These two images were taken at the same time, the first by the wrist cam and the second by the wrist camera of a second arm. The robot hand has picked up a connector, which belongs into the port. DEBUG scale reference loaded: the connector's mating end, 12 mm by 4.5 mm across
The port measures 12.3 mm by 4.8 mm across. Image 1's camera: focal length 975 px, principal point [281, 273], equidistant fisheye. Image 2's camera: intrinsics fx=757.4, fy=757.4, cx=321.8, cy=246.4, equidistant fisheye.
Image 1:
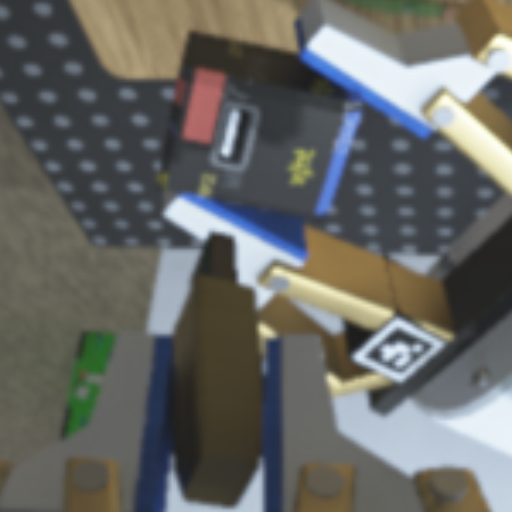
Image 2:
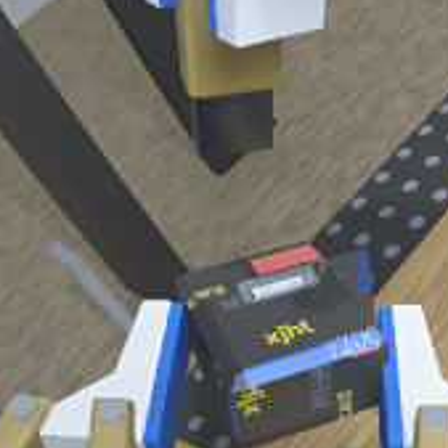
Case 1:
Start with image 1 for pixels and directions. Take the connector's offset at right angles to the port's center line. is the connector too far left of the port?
yes
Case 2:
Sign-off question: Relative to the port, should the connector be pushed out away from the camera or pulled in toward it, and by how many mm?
In toward the camera, 6 mm
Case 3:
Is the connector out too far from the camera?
Yes
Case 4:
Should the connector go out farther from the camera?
No
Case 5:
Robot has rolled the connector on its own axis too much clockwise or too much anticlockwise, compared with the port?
clockwise
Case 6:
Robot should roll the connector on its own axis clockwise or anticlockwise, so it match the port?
anticlockwise
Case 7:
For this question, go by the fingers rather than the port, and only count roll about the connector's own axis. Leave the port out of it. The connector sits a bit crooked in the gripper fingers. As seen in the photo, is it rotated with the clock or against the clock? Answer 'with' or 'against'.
with
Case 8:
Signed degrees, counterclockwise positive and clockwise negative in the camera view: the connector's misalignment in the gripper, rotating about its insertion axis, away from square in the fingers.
-19°
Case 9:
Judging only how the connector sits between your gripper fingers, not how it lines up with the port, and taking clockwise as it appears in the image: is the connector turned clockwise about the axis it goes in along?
Yes
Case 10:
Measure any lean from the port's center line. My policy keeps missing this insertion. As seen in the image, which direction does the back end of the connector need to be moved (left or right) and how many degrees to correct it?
Left, 6 degrees
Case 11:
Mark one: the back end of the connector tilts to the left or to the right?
right
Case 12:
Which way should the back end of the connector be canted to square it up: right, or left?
It should be canted left.
